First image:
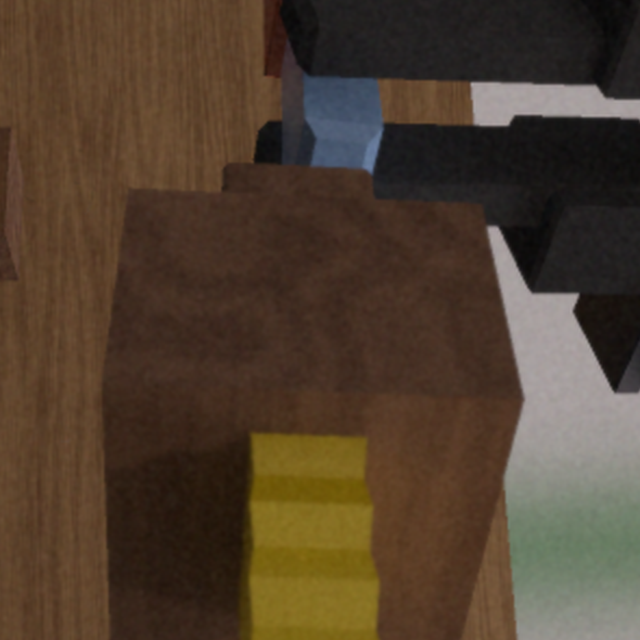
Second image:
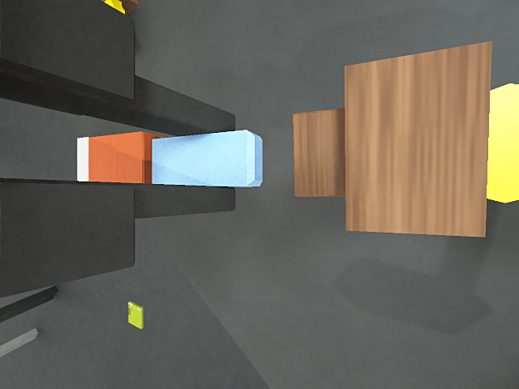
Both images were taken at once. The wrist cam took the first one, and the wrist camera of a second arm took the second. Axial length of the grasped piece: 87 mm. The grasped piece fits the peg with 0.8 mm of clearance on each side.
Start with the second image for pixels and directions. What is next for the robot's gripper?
Twist the grasped piece 5.2° clockwise, as seen from its back end. Shift the grasped piece 6.3 mm to the near side. Then guide it straight on.
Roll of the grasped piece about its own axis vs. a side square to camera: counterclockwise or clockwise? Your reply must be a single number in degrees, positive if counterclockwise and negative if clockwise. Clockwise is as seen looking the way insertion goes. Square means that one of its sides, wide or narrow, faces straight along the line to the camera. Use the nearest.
-2.7
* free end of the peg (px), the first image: (332, 183)
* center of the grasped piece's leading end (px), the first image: (290, 244)
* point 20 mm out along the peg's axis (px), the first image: (339, 273)
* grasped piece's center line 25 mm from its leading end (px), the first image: (293, 374)
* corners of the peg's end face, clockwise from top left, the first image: (316, 138), (367, 144), (348, 225), (299, 220)
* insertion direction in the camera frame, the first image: [0.00, -0.62, 0.78]
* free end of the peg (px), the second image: (258, 159)
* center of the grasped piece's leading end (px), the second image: (300, 156)
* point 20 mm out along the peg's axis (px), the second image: (314, 156)
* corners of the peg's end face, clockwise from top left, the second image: (254, 136), (262, 140), (262, 180), (254, 179)
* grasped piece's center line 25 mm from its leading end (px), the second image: (375, 152)
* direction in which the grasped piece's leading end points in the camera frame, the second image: [-0.92, 0.00, 0.38]
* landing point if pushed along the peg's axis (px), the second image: (265, 158)
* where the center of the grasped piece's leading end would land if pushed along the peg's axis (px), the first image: (289, 184)
